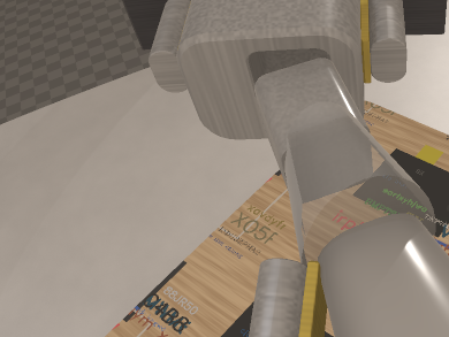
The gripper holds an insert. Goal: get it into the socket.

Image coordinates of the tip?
(296, 94)
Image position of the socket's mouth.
(291, 79)
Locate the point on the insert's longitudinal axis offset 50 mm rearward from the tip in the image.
(394, 303)
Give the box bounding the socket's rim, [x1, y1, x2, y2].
[245, 49, 334, 105]
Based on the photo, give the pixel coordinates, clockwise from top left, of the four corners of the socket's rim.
(245, 53), (327, 49), (334, 102), (259, 105)
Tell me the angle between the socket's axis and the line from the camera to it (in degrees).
48°
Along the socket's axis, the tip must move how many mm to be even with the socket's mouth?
5 mm
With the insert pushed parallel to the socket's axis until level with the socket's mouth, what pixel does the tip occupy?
(298, 74)
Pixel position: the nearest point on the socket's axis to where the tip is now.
(290, 98)
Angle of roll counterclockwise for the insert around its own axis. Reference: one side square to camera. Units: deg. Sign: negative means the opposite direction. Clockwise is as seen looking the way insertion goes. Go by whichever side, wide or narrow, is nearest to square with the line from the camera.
-10
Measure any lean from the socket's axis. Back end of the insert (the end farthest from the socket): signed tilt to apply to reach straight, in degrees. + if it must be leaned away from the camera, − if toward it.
9°
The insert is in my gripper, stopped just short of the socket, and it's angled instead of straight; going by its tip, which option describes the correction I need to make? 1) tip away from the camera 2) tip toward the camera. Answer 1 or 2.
2
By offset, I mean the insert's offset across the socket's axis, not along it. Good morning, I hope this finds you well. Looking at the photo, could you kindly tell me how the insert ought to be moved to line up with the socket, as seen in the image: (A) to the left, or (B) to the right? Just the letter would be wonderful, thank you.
A
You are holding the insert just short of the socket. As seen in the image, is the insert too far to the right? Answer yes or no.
Yes
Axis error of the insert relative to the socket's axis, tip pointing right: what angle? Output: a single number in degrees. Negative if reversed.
-19
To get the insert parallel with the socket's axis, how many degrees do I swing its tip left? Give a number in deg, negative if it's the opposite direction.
-19
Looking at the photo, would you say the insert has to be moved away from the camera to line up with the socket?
Yes
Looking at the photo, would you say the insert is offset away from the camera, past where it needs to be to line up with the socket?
No
